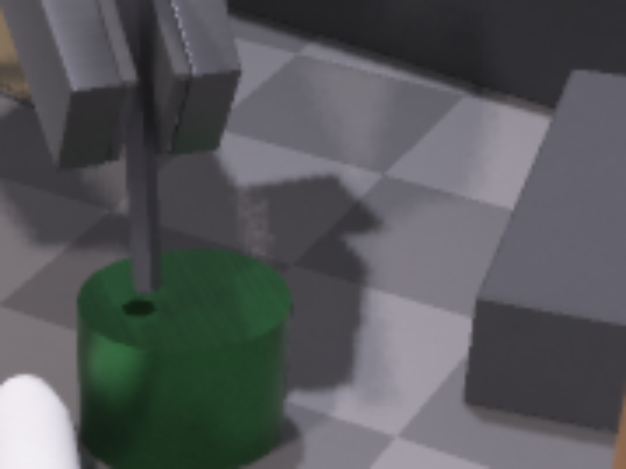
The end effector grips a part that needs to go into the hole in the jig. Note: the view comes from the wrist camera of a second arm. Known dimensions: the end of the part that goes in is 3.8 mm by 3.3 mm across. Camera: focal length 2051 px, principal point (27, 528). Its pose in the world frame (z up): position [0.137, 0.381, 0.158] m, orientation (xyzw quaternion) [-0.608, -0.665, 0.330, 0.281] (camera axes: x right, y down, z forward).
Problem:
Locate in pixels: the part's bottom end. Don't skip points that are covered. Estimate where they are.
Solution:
(147, 287)

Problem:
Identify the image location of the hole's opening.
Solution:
(139, 308)

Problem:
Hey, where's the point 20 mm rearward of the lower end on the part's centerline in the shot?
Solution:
(139, 140)

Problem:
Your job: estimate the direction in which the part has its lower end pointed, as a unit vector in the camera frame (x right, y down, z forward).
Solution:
[0.08, 0.77, 0.63]

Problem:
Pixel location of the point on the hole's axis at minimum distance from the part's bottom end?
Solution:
(139, 272)

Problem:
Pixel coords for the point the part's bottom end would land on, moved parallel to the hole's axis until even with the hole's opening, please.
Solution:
(146, 322)

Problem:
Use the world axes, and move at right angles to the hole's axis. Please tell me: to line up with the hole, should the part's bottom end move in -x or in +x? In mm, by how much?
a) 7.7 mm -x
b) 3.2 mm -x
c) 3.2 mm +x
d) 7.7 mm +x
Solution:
b

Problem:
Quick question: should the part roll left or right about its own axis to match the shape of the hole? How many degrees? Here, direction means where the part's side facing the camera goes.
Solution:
Can't tell exactly from this view: probably between 39 degrees left and 11 degrees right. A closer look or another angle would help.

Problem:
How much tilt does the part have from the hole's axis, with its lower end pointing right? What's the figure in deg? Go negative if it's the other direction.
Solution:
3

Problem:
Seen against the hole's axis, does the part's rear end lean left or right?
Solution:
Left

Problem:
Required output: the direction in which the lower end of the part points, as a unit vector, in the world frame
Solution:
[-0.02, 0.05, -1.00]

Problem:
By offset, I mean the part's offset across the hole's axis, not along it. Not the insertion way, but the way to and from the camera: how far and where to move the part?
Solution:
3.3 mm farther from the camera

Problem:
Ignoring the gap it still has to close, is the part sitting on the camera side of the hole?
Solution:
Yes

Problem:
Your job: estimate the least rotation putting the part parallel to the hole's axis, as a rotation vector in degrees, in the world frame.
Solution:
[-3, -1, 0]

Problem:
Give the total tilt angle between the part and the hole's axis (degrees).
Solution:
3
